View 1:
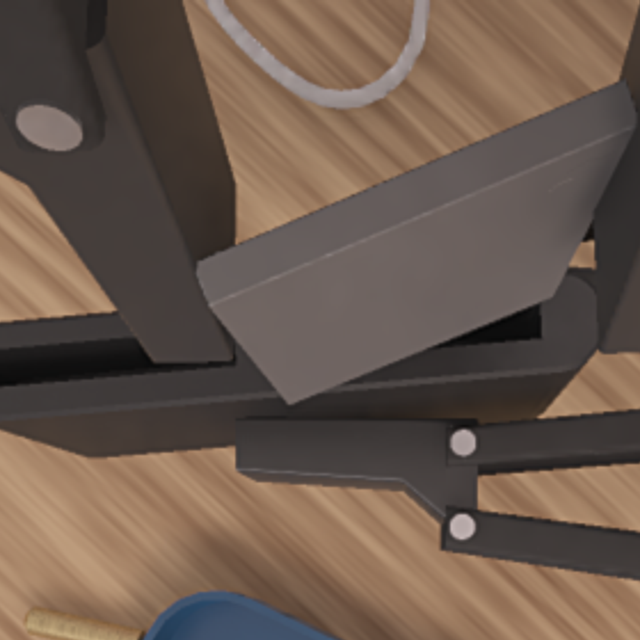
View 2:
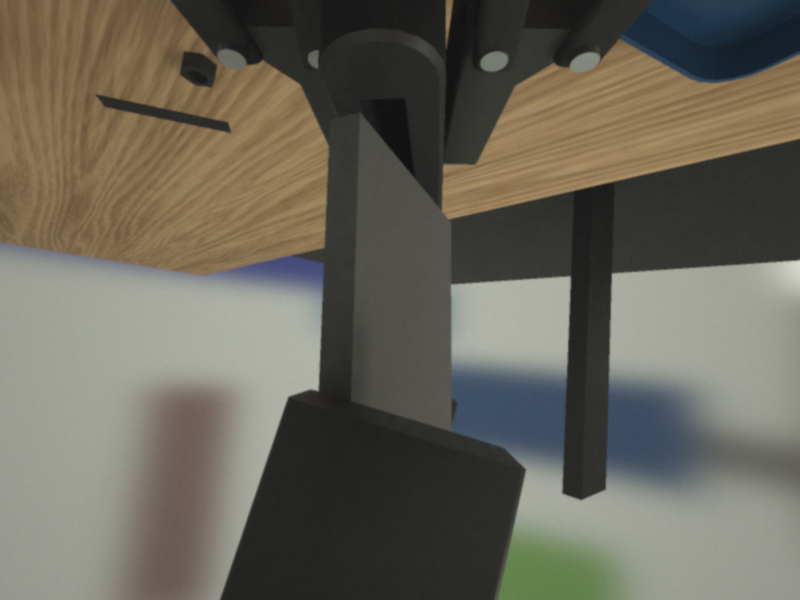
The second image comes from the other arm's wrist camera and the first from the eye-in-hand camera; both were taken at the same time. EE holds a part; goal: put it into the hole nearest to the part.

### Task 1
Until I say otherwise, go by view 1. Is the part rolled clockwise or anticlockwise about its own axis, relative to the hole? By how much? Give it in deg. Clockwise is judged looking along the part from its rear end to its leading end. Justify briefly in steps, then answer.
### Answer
Across its leading end, its midline runs from (284, 391) to (547, 283)
Matched to the hole, that would run from (274, 350) to (556, 325)
So it's rolled about 17° anticlockwise
Final answer: anticlockwise, 17°
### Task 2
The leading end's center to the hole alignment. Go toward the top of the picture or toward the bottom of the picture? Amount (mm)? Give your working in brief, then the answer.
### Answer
Leading end at (414, 338), hole at (397, 332)
Gap along the axis ≈ 2.6 mm
Pushed straight in, it lands at (414, 342)
Its miss has a component of 10.0 px toward the bottom of the picture
Scale that way ≈ 6.37 px/mm
Offset = 10.0 / 6.37 = 1.6 mm
Final answer: up, 1.6 mm
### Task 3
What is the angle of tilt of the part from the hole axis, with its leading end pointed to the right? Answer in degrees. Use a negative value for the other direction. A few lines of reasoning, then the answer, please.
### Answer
Leading end at (414, 338)
50 mm back along its center line: (413, 225)
If it were straight, that would be at (413, 225)
The difference has a component of 0.0 px to the left
At about 9.36 px/mm, that's 0.0 / 9.36 = 0.0 mm
Its rear end leans asin(0.0 / 50) = 0° that way
Final answer: 0
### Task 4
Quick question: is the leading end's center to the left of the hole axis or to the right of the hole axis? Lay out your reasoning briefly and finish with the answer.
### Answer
Leading end at (414, 338), hole at (397, 332)
Gap along the axis ≈ 2.6 mm
Pushed straight in, it lands at (414, 342)
Its miss has a component of 17.5 px to the right
Scale that way ≈ 6.12 px/mm
Offset = 17.5 / 6.12 = 2.9 mm
Final answer: right
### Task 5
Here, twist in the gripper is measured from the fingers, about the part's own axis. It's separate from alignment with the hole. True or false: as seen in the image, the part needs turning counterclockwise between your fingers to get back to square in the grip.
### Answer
False
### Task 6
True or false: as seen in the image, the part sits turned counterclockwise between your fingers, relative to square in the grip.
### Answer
True
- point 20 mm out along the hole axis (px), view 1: (394, 297)
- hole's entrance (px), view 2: (398, 176)
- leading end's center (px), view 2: (406, 183)
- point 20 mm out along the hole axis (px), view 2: (397, 280)
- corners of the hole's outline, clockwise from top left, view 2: (359, 99), (405, 97), (420, 218), (395, 218)
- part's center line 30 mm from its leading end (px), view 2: (404, 349)
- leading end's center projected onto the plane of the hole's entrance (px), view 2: (407, 170)
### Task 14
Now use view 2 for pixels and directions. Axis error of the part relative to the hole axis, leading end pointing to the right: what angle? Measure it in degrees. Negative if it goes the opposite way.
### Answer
0
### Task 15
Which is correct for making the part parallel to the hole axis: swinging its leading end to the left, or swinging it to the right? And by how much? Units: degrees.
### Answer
0°
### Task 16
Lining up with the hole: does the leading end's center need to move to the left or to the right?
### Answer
left
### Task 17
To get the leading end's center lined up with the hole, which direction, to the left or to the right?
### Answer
left
